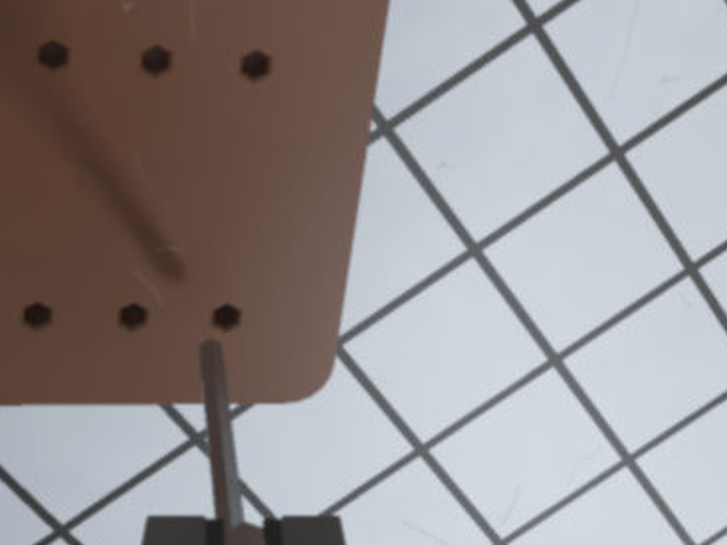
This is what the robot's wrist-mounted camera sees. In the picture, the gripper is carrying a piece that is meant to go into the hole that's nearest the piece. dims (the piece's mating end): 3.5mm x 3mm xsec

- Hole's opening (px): [226, 318]
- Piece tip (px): [210, 348]
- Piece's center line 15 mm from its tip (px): [220, 435]
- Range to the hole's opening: 14.5 cm
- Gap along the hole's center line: 6.3 mm
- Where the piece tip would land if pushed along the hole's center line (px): [206, 317]
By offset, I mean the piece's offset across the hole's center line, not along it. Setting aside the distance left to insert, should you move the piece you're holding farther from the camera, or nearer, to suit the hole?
Farther
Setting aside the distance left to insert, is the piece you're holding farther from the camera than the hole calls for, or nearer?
Nearer
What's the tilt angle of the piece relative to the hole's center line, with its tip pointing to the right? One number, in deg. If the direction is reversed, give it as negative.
1
